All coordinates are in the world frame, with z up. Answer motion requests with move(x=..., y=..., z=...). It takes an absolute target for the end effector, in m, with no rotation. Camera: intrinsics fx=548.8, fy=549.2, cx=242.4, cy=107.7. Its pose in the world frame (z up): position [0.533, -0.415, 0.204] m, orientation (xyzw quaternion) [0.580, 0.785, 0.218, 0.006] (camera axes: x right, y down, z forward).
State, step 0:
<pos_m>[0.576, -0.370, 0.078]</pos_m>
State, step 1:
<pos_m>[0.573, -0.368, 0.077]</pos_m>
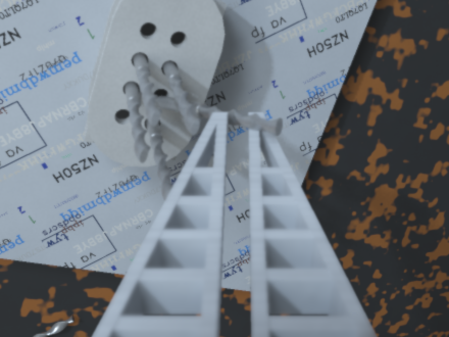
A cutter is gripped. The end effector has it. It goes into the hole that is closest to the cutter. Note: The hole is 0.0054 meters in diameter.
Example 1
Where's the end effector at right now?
[0.573, -0.368, 0.077]
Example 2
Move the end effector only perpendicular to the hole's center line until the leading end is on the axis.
move(x=0.572, y=-0.368, z=0.077)
